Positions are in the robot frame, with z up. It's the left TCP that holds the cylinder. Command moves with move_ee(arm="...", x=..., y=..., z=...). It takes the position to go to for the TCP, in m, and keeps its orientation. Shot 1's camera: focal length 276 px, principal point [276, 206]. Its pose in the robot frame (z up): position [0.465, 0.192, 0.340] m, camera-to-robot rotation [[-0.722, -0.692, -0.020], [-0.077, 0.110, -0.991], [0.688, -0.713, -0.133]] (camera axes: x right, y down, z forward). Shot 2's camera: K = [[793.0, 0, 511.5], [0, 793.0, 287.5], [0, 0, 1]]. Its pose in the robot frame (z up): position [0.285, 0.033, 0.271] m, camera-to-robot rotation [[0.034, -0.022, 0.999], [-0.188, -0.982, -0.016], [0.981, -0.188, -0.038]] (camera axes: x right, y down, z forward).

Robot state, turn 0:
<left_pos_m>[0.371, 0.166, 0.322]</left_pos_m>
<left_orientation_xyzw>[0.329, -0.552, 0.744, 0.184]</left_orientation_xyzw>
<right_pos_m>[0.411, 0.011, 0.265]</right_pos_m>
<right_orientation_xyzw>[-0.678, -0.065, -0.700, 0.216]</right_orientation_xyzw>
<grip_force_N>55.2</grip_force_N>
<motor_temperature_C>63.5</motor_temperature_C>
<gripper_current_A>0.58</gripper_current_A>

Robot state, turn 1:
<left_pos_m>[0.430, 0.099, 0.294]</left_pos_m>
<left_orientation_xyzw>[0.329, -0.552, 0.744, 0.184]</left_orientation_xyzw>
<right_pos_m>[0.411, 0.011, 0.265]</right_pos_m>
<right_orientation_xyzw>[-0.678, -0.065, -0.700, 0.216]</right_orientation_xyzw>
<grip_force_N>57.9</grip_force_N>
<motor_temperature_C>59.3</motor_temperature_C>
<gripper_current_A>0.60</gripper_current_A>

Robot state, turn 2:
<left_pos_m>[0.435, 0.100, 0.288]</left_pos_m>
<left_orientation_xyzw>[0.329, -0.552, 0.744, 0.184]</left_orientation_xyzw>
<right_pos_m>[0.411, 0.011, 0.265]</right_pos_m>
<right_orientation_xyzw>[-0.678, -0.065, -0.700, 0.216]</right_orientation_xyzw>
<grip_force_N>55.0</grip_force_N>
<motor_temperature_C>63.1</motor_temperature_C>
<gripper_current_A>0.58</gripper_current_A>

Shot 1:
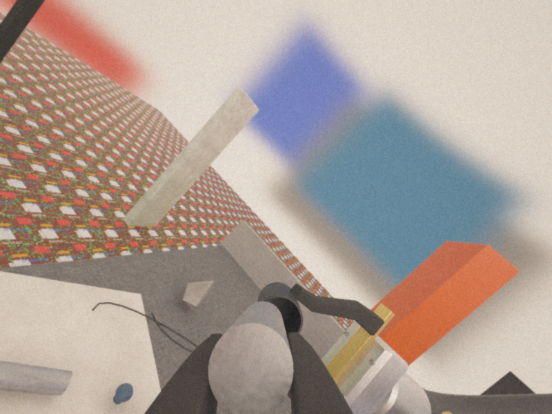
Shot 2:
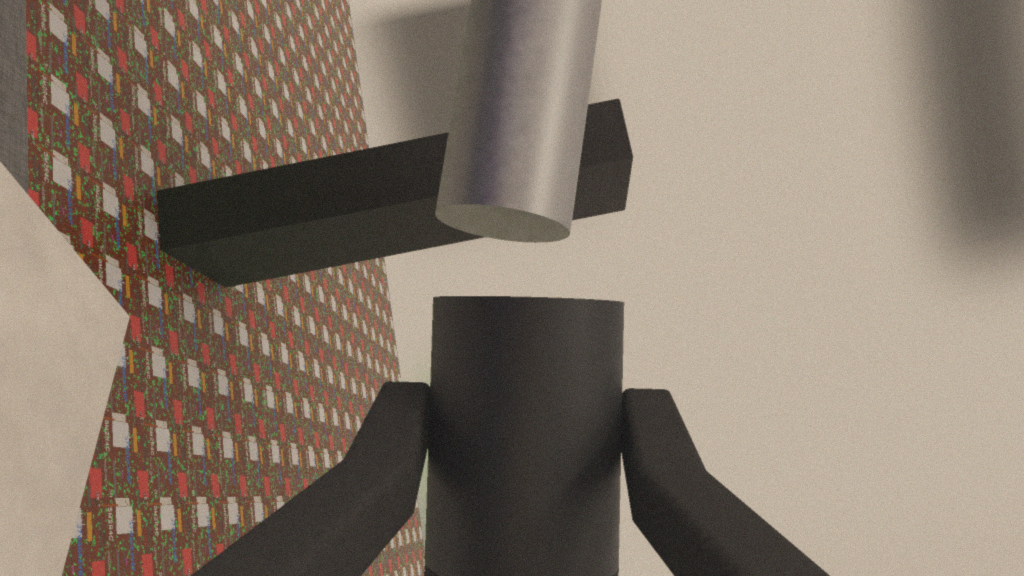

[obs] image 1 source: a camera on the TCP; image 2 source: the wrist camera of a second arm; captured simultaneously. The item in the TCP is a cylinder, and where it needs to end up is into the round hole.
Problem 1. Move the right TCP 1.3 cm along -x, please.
move_ee(arm="right", x=0.398, y=0.011, z=0.265)

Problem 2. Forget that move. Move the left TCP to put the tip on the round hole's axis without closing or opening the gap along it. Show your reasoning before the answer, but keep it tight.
Now at [0.435, 0.100, 0.288]
Move by [-0.009, 0.000, 0.005]
x: 0.435 - 0.009 = 0.426
y: 0.100 + 0.000 = 0.100
z: 0.288 + 0.005 = 0.293
Final answer: move_ee(arm="left", x=0.426, y=0.100, z=0.293)

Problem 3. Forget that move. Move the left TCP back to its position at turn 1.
move_ee(arm="left", x=0.430, y=0.099, z=0.294)
